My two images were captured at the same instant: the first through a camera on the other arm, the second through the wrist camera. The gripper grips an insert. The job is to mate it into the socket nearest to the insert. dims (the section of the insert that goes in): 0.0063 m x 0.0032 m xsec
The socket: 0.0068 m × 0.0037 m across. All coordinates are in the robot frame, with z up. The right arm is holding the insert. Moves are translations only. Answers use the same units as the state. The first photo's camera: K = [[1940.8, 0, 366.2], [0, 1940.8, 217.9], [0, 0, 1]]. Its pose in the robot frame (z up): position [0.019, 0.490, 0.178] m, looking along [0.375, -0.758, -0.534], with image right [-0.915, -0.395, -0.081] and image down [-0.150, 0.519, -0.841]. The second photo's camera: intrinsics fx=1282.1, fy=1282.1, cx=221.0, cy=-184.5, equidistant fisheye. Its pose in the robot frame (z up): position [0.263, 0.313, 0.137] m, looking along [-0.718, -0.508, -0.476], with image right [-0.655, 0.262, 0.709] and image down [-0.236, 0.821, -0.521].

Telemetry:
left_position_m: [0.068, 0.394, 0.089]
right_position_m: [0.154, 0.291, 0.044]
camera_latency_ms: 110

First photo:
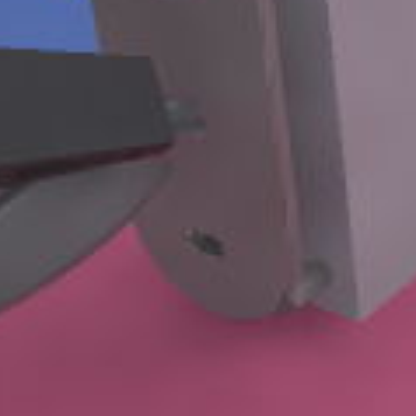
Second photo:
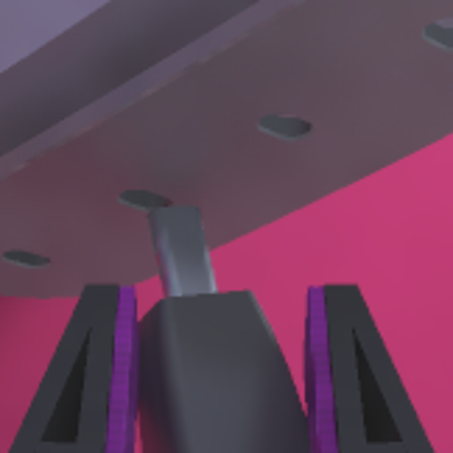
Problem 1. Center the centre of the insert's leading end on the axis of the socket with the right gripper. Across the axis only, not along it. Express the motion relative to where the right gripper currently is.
[0.002, 0.000, -0.003]

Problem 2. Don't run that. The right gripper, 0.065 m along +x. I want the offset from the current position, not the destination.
[0.065, 0.000, 0.000]
